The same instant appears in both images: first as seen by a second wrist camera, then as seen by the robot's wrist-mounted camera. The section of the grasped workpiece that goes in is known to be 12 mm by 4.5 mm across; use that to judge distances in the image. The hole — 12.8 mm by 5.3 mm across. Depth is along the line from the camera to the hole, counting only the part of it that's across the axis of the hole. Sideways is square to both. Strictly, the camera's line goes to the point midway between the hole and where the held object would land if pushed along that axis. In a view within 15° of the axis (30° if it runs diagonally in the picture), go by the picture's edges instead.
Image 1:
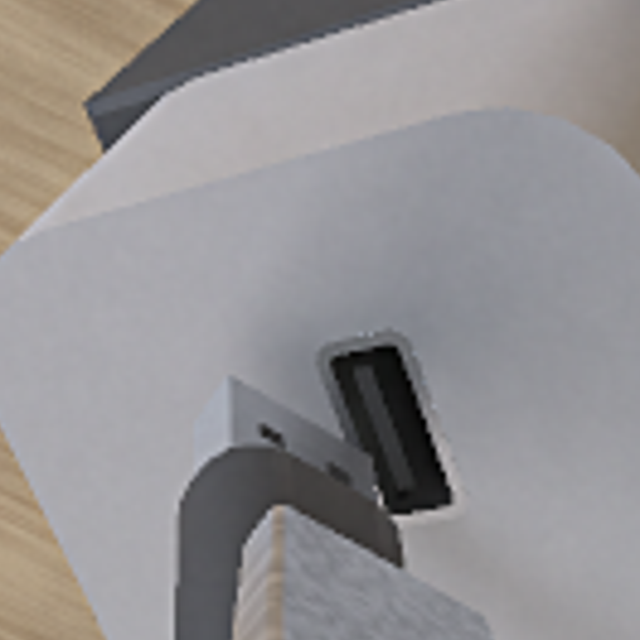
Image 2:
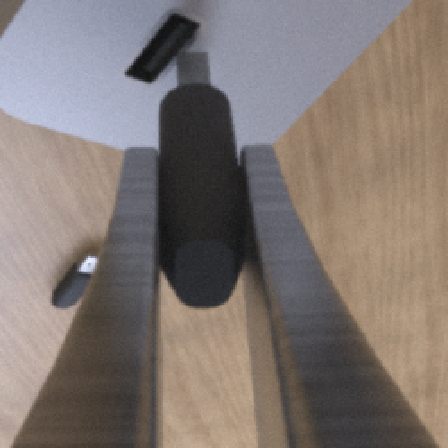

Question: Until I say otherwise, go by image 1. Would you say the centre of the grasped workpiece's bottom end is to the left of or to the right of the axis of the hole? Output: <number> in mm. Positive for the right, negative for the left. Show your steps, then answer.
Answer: Tip at (284, 439), hole at (393, 432)
Gap along the axis ≈ 3.0 mm
Pushed straight in, it lands at (298, 418)
Its miss has a component of 87.2 px to the left
Scale that way ≈ 14.4 px/mm
Offset = 87.2 / 14.4 = 6.1 mm
Answer: -6.1
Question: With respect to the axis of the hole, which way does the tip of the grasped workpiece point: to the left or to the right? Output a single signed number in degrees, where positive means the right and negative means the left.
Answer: -17
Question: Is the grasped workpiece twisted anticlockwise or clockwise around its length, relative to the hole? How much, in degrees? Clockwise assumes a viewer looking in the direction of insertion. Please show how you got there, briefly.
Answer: Across its tip, its midline runs from (210, 397) to (356, 480)
Matched to the hole, that would run from (250, 366) to (316, 509)
So it's rolled about 35° anticlockwise
Answer: 35° anticlockwise
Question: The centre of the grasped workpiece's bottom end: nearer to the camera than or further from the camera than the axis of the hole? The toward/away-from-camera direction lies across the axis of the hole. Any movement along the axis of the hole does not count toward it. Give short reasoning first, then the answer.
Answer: Image 1: tip at (284, 439), hole at (393, 432)
Image 2: tip at (192, 87), hole at (161, 49)
Let g be the gap along the axis, d the offset away from image 1's camera, and s the offset to the right in image 1
s ≈ -6.1 mm
In image 1 it looks 4.2 mm out along the axis: 0.55 g + 0.83 d + 0.03 s = 4.2
In image 2 it looks 2.3 mm across the axis (right is positive): 0.99 d + 0.16 s = 2.3
Solving: g = 3.0 mm, d = 3.3 mm
Answer: further
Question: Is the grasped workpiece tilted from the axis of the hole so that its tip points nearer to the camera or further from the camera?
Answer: further
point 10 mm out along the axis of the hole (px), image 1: (349, 505)
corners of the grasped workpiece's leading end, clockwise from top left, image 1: (228, 371), (374, 456), (338, 504), (193, 422)
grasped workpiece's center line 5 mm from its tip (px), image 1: (286, 475)
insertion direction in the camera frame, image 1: [0.32, -0.63, 0.71]
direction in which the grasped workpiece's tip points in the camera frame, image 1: [-0.03, -0.63, 0.77]
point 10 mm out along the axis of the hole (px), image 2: (178, 96)
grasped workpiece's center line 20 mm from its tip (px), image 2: (197, 161)
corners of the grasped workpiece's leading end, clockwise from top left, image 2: (176, 51), (208, 50), (207, 122), (177, 123)
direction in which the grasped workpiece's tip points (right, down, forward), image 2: [-0.03, -0.63, 0.77]
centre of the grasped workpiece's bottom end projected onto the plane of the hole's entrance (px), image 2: (187, 73)
